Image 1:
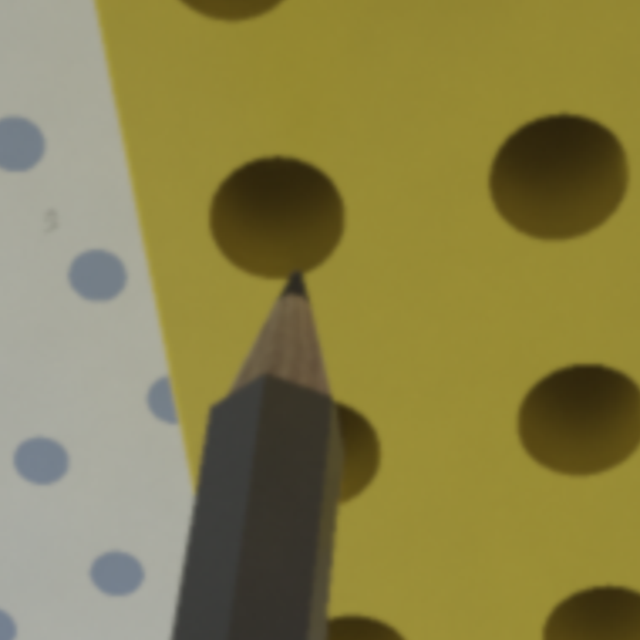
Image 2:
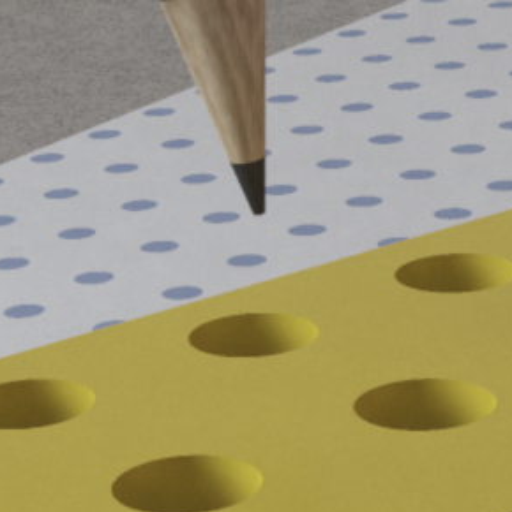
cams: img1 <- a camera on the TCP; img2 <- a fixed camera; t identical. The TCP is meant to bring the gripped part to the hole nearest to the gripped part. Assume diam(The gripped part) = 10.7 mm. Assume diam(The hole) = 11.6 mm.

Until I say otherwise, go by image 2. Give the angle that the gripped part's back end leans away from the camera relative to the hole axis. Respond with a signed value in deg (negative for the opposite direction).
1
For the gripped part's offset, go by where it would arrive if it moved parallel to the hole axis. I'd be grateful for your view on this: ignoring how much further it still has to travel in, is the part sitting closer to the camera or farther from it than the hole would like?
closer
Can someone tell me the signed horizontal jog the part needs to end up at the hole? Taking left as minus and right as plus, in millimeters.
-1.2 mm
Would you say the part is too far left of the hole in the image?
No
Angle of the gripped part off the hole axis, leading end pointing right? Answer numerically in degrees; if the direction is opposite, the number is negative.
8
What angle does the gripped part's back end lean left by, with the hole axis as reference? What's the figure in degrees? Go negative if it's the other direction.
8
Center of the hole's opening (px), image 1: [277, 218]
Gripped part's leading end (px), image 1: [297, 276]
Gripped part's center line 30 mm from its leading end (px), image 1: [265, 513]
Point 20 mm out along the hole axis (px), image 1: [274, 332]
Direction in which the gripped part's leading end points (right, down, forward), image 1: [0.13, -0.64, 0.75]
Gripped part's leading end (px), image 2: [259, 213]
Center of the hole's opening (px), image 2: [252, 334]
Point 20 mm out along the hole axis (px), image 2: [239, 114]
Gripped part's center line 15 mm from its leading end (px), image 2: [224, 44]
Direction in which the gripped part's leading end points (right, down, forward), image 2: [0.21, 0.90, 0.38]
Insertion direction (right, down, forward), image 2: [0.07, 0.91, 0.40]
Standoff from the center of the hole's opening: 11.5 mm
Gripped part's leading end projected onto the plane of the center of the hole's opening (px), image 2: [266, 338]
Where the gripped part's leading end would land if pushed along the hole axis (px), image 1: [297, 213]
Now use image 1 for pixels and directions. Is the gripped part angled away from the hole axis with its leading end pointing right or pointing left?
Right
